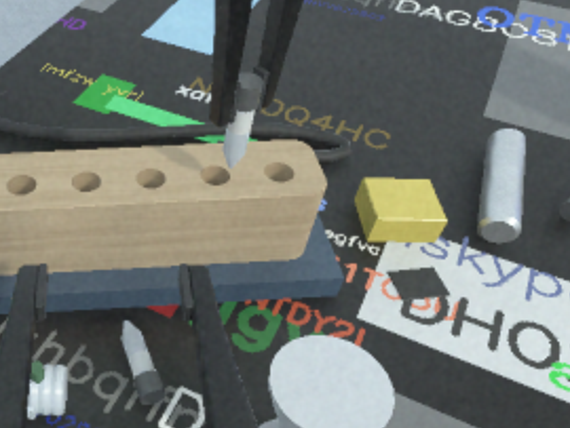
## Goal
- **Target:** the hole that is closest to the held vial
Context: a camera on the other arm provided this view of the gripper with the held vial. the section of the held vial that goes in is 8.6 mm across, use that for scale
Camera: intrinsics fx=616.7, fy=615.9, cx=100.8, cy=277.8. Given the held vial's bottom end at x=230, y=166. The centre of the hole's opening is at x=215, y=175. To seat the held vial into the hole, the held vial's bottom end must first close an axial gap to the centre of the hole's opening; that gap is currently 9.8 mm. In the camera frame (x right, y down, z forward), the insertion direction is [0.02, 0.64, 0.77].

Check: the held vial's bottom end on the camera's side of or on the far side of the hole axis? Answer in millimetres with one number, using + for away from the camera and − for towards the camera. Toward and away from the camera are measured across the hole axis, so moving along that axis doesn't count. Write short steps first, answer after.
Bottom at x=230, y=166, hole at x=215, y=175
Gap along the axis ≈ 9.8 mm
Pushed straight in, it lands at x=227, y=185
Its miss has a component of 8.5 px towards the camera
Scale that way ≈ 1.64 px/mm
Offset = 8.5 / 1.64 = 5.2 mm
Final answer: -5.2
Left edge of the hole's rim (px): x=200, y=173
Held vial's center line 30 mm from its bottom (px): x=244, y=98
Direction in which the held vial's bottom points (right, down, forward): [0.00, 0.65, 0.76]
